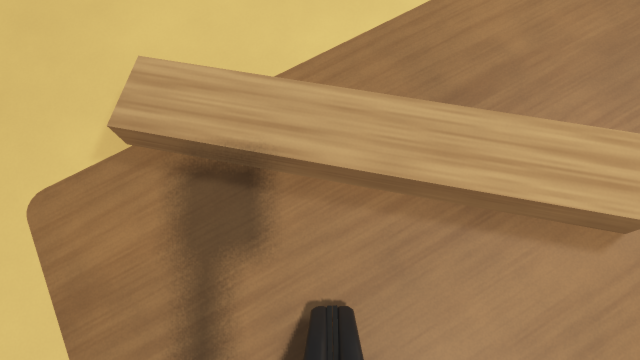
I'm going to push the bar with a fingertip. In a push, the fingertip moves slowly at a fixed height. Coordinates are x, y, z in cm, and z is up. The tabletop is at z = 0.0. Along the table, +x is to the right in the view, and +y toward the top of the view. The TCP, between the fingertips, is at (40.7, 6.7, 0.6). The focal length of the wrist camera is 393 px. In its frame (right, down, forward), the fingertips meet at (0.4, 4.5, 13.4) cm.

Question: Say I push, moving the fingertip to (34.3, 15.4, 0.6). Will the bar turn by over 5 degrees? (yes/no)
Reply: yes

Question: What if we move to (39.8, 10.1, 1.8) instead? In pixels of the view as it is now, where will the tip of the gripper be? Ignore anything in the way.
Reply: (303, 205)

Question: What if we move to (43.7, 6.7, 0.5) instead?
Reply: (422, 311)
